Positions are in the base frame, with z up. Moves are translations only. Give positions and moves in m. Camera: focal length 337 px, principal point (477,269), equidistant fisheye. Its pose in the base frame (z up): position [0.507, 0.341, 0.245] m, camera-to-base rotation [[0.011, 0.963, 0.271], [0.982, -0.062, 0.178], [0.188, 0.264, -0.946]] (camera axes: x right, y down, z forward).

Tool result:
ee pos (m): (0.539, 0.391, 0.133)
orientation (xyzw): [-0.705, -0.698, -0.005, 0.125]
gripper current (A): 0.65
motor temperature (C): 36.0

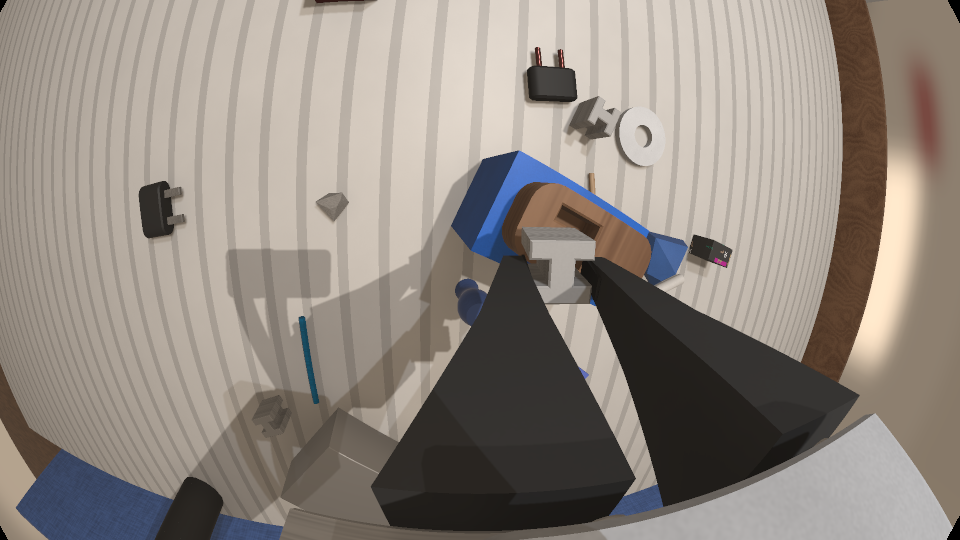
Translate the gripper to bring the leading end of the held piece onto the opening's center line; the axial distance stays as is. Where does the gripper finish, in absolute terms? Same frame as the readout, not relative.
(0.535, 0.407, 0.133)
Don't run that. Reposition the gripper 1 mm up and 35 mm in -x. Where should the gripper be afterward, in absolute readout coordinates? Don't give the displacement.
(0.504, 0.391, 0.134)
